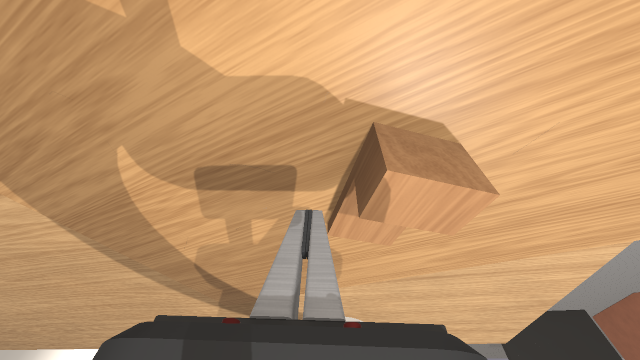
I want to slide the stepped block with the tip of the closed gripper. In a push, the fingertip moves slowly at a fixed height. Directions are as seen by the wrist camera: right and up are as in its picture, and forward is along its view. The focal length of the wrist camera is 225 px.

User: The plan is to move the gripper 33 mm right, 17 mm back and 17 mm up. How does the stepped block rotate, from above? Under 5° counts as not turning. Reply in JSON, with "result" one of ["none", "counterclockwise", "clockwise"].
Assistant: {"result": "clockwise"}
